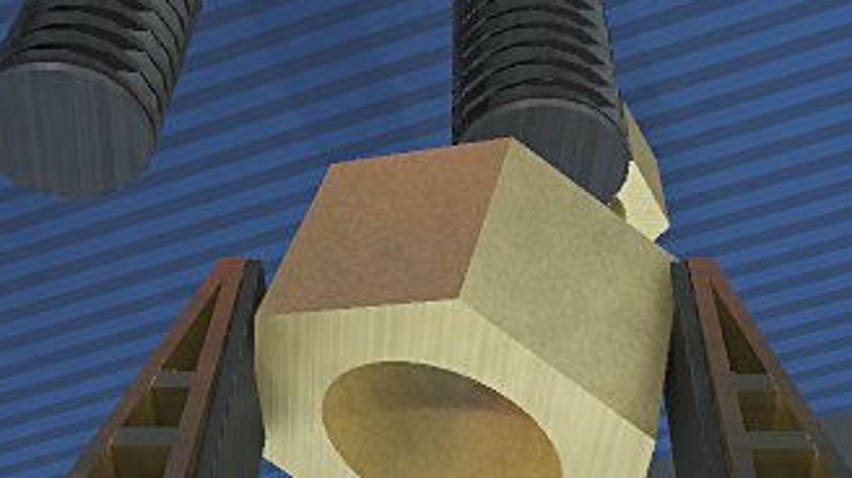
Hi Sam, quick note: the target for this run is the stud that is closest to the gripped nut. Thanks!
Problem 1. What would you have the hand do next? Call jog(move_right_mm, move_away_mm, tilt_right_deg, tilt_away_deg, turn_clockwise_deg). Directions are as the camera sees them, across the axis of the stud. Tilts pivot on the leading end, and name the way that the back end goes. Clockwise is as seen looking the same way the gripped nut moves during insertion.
jog(6.7, 5.0, 16, 0, 0)
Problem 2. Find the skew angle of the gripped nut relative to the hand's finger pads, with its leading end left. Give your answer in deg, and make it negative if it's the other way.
-14
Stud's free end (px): (541, 169)
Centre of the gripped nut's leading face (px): (491, 277)
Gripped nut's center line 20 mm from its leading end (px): (440, 443)
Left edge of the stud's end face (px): (458, 173)
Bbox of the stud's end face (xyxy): [457, 105, 625, 228]
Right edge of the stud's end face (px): (625, 165)
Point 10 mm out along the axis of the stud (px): (546, 230)
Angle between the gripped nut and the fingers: 15 degrees
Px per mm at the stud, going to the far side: 5.6
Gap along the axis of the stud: 20.8 mm
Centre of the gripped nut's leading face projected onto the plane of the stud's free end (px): (487, 143)
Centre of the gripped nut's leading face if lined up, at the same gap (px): (552, 305)
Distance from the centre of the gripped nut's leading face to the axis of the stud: 8.4 mm
